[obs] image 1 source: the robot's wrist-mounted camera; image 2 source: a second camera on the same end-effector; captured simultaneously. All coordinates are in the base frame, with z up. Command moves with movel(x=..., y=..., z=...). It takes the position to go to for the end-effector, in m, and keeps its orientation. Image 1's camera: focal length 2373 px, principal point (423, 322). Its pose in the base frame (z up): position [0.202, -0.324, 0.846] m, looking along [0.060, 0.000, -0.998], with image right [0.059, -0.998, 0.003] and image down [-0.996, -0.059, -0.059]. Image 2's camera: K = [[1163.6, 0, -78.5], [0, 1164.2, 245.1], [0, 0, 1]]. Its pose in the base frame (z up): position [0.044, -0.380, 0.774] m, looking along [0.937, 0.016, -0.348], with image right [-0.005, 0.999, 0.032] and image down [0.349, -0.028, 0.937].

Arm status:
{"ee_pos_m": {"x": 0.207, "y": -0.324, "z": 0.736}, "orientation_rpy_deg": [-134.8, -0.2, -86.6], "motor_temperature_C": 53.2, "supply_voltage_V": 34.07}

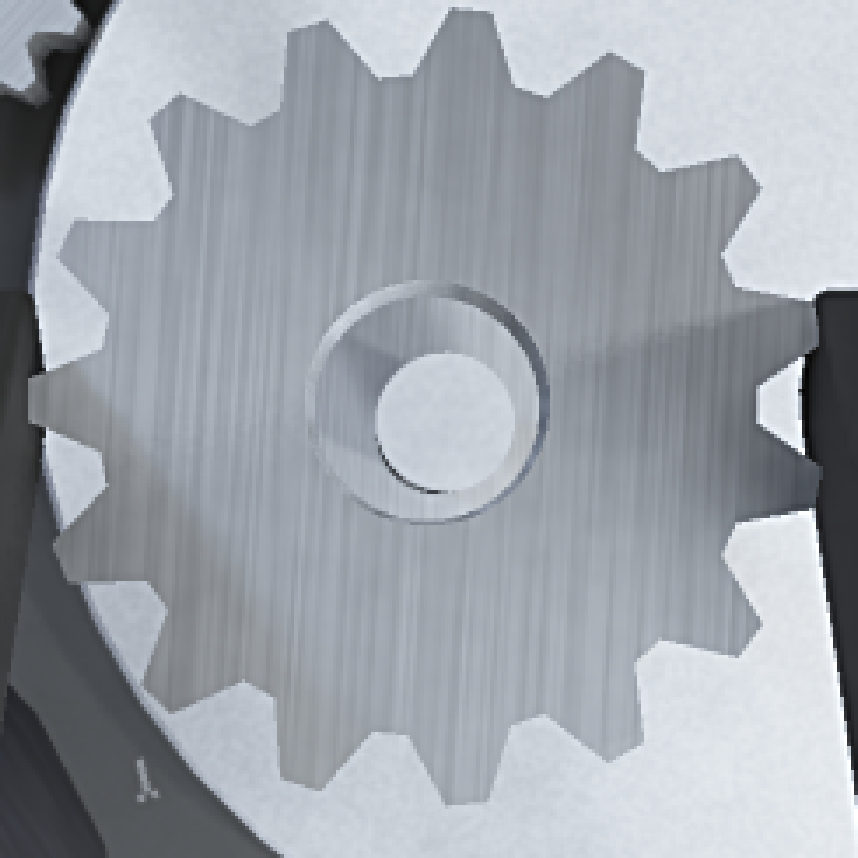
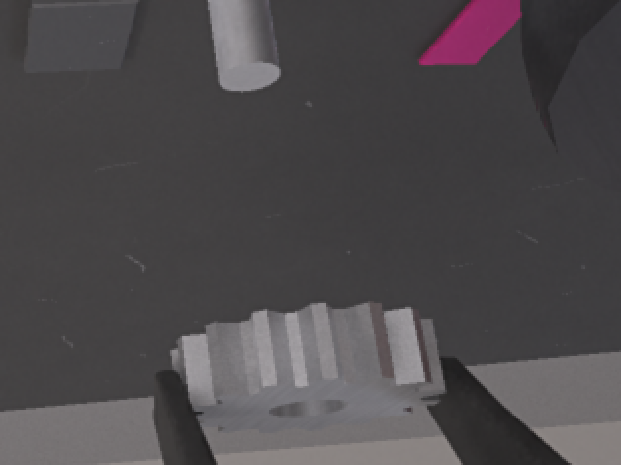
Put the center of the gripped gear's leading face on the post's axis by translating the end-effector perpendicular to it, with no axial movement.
movel(x=0.207, y=-0.325, z=0.736)
